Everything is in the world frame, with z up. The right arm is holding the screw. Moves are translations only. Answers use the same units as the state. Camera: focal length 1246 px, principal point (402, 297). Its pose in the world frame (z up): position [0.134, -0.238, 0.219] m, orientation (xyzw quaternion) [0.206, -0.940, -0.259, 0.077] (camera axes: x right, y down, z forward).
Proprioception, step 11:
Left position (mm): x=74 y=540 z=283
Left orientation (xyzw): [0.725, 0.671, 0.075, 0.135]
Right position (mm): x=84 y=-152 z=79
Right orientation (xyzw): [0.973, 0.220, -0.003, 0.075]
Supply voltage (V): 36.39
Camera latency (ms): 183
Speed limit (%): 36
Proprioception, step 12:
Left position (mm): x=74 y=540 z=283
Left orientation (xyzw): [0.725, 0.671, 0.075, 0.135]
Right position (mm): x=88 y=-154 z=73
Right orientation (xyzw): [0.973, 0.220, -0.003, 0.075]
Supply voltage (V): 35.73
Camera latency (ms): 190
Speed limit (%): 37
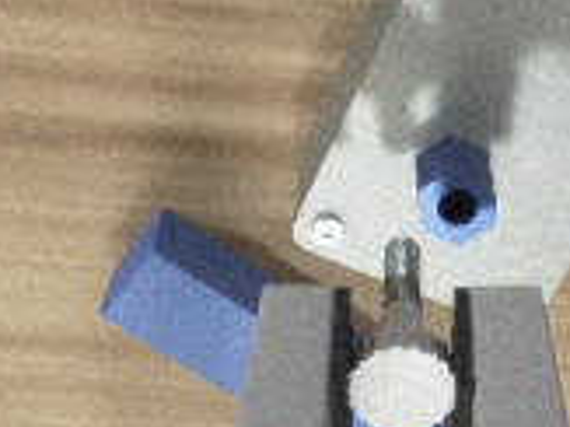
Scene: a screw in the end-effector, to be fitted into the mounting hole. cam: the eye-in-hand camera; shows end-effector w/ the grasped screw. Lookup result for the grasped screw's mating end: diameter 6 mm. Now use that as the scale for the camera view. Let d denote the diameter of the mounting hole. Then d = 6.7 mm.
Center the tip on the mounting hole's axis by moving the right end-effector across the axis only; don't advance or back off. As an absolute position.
x=81 y=-161 z=73
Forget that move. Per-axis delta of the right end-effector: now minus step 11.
x=4 y=-2 z=-6
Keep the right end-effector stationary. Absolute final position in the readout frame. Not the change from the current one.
x=88 y=-154 z=73
